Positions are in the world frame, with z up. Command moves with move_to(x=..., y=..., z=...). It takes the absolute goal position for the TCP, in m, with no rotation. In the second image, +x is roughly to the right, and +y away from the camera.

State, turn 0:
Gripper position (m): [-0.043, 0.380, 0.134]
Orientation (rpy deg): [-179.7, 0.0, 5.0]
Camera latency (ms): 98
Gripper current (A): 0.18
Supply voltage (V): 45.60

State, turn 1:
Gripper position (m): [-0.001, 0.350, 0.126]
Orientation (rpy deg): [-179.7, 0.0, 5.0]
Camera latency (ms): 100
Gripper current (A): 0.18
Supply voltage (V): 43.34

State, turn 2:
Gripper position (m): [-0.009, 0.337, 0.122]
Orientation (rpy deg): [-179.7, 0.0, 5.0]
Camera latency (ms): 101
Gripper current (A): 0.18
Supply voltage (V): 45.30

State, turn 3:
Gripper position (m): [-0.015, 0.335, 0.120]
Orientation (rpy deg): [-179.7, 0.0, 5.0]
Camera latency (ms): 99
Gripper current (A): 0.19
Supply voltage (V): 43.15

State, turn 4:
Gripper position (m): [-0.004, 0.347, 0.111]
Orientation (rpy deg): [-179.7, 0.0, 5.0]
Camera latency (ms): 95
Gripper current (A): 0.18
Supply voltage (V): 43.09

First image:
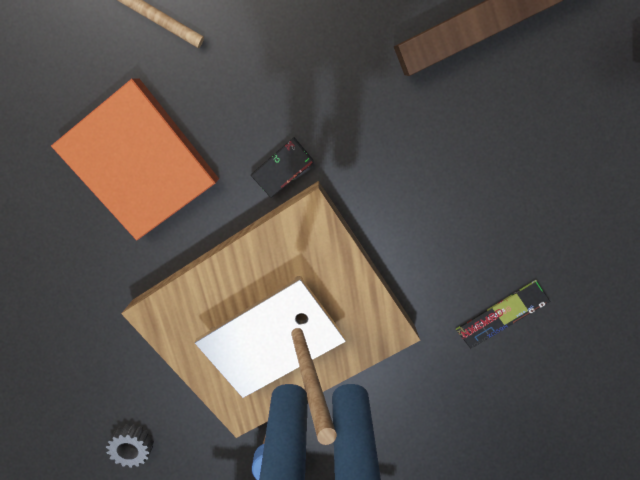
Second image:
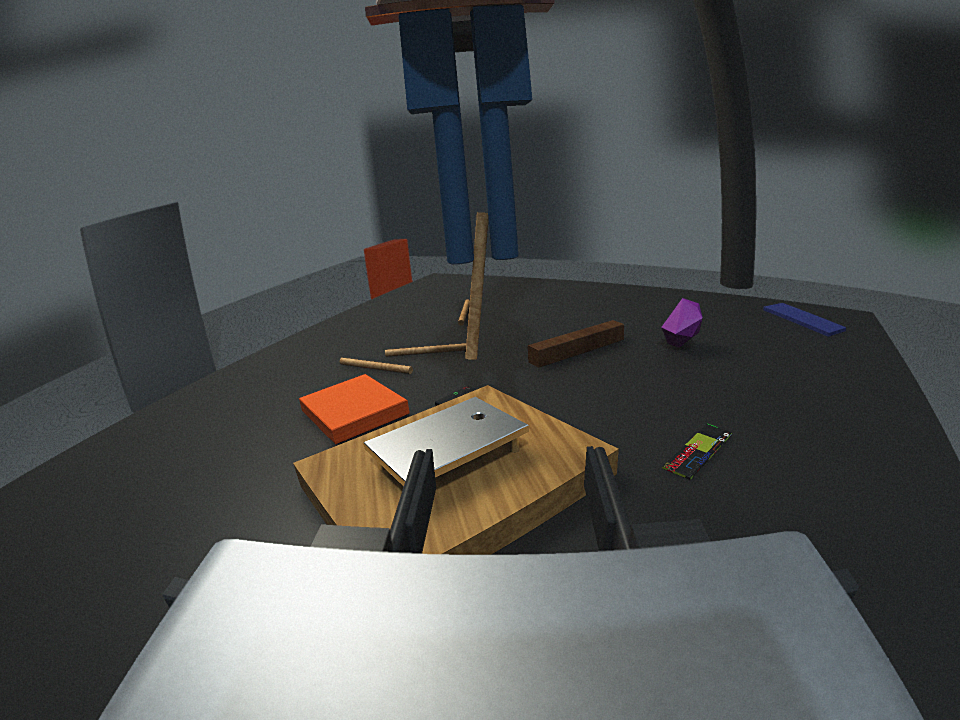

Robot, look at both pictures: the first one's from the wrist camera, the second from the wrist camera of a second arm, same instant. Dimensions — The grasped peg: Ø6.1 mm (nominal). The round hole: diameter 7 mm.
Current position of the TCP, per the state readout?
[-0.004, 0.347, 0.111]
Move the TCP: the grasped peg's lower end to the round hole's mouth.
move_to(x=-0.002, y=0.337, z=0.082)
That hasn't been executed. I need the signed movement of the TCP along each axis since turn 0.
[0.039, -0.033, -0.023]
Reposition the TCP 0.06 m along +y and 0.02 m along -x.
move_to(x=-0.024, y=0.407, z=0.111)
